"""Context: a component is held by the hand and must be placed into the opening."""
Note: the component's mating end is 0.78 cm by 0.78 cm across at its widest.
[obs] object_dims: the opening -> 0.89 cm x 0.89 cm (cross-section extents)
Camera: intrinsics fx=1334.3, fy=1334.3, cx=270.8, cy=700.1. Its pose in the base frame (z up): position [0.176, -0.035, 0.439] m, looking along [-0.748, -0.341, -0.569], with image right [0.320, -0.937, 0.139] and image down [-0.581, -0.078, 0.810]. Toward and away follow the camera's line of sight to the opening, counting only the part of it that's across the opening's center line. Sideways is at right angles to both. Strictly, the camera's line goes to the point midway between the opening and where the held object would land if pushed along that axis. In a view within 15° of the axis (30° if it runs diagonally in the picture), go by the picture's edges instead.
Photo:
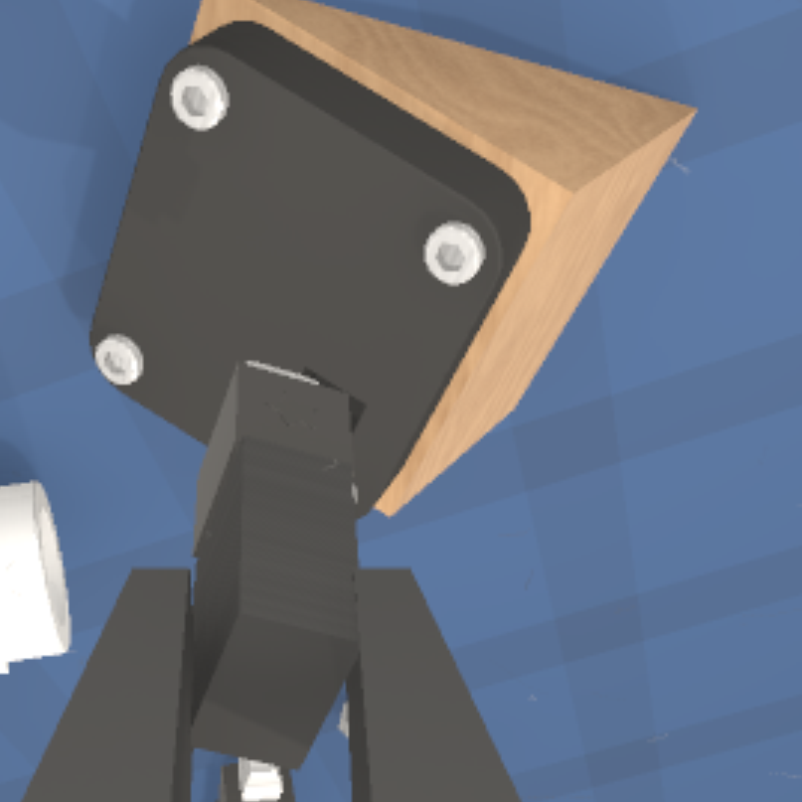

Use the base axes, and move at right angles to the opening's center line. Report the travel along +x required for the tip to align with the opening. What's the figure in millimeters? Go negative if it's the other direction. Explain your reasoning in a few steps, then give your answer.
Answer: Move right ≈ 6.3 mm, along [-0.25, -0.78, 0.57]
Move to the far side ≈ 12.1 mm, along [-0.97, 0.21, -0.15]
x: 6.3 × -0.25 + 12.1 × -0.97 = -13.3 mm
So: -13.3

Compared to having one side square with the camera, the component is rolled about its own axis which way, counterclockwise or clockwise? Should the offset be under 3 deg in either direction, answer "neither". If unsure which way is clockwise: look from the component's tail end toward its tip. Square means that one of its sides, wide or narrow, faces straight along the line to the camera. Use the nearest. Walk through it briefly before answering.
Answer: Across its tip, its midline runs from (248, 381) to (293, 394)
Square to the camera, that would run from (247, 388) to (294, 388)
So it's rolled about 18° clockwise
So: Clockwise

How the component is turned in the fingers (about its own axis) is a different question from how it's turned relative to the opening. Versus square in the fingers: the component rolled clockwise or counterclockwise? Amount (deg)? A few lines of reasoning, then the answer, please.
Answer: Across its tip, its midline runs from (248, 381) to (293, 394)
Square in the fingers, that would run from (247, 388) to (294, 388)
So it's rolled about 18° clockwise
So: Clockwise, 18 deg

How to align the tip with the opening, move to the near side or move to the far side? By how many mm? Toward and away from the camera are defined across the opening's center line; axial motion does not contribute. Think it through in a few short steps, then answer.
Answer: Tip at (271, 388), opening at (323, 413)
Gap along the axis ≈ 18.7 mm
Pushed straight in, it lands at (341, 315)
Its miss has a component of 82.9 px to the near side
Scale that way ≈ 6.86 px/mm
Offset = 82.9 / 6.86 = 12.1 mm
So: Far side, 12.1 mm

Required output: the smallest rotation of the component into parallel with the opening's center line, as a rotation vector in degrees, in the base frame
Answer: [-25, -6, 4]

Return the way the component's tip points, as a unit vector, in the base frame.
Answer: [-0.12, -0.19, -0.98]

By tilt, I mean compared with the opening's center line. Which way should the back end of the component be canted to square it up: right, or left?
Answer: It should be canted left.

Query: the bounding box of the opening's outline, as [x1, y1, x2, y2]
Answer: [281, 366, 367, 457]

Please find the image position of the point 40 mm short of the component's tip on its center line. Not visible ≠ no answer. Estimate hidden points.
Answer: (271, 639)

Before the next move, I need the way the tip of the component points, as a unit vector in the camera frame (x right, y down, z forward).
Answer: [0.00, -0.71, 0.71]

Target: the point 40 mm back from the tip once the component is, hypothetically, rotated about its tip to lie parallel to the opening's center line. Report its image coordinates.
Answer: (71, 596)

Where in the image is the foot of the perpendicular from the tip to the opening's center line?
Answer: (256, 489)
